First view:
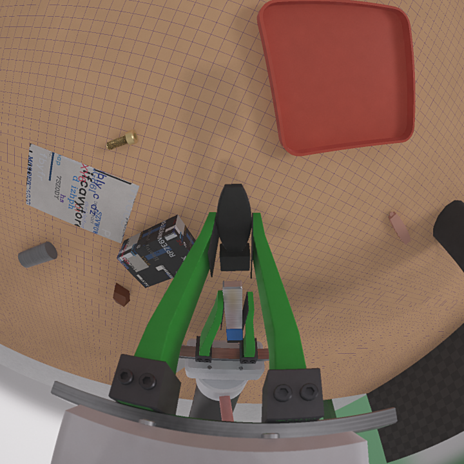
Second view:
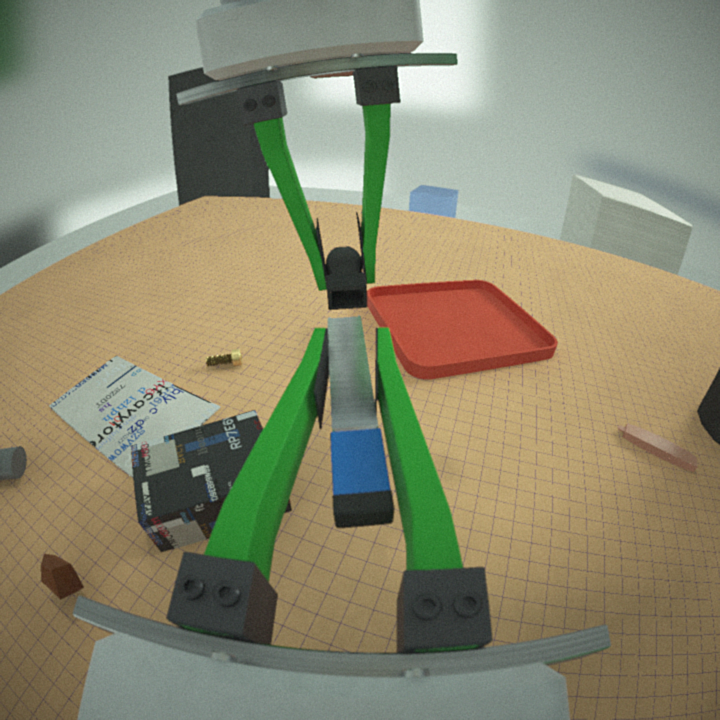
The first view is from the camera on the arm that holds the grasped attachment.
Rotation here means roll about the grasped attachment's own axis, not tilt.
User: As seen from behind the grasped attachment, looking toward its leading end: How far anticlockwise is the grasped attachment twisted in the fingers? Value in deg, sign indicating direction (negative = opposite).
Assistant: +5

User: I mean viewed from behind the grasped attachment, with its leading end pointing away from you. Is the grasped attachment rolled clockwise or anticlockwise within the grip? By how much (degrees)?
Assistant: 5° anticlockwise

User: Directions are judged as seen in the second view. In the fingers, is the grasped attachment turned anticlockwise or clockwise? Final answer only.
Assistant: Clockwise

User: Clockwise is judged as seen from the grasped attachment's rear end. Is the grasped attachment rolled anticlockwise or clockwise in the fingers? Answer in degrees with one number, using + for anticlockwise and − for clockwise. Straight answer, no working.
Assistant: +5
